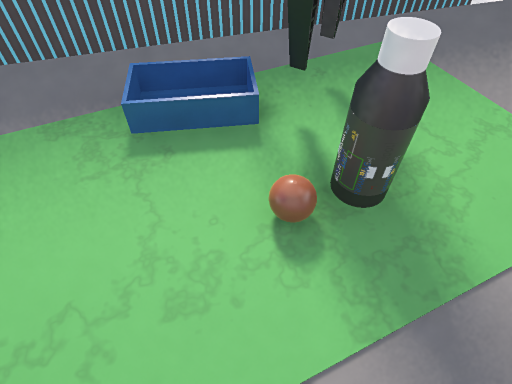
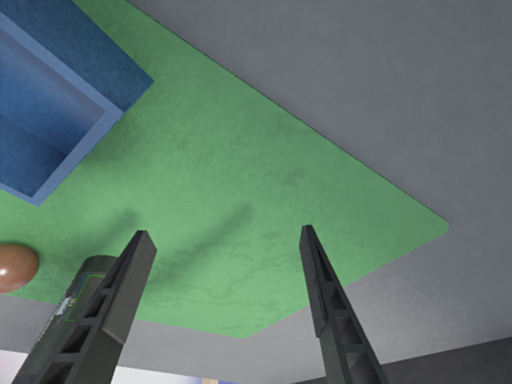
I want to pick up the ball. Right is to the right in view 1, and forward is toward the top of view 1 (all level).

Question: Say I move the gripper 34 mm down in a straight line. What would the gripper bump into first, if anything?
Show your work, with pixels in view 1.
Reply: Path of the gripper's tip: (313, 51) to (309, 80)
Height above the table: 42 mm to 8 mm
Nothing is in the way.
Answer: Nothing
